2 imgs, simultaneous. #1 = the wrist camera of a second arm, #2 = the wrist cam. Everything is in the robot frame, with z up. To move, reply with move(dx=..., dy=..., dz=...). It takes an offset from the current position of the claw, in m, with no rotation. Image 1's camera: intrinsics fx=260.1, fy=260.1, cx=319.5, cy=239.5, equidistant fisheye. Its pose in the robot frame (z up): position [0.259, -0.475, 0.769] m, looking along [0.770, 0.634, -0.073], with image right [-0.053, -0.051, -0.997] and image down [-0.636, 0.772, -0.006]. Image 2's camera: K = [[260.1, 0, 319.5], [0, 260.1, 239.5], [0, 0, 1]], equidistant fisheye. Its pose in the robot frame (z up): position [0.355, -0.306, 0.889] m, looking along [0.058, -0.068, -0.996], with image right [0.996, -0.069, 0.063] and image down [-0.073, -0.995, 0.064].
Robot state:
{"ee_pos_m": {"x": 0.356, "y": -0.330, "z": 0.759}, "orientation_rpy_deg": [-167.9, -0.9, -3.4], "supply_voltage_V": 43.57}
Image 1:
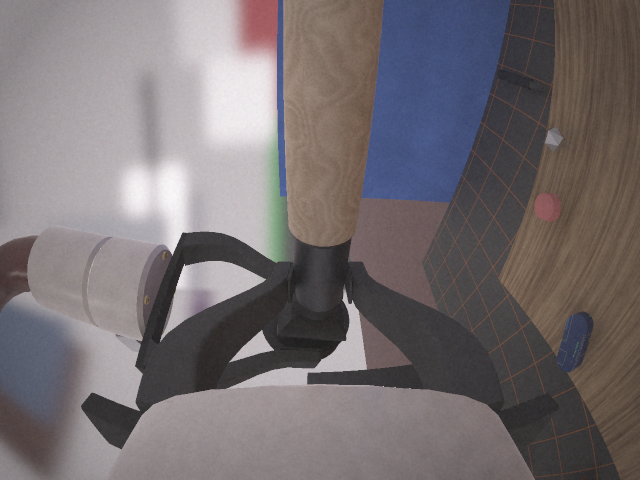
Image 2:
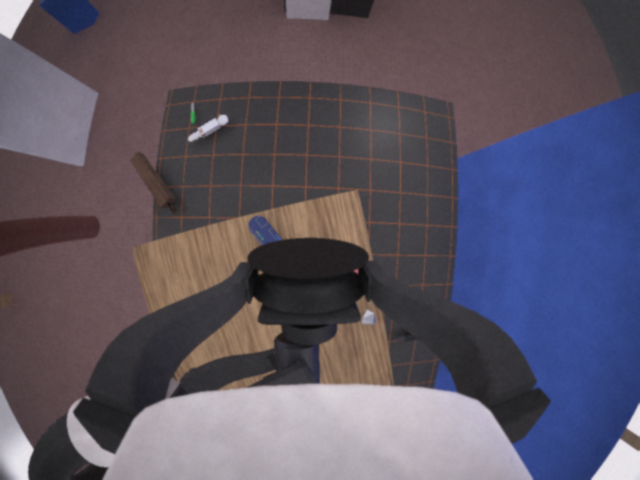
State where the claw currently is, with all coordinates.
{"x": 0.356, "y": -0.330, "z": 0.759}
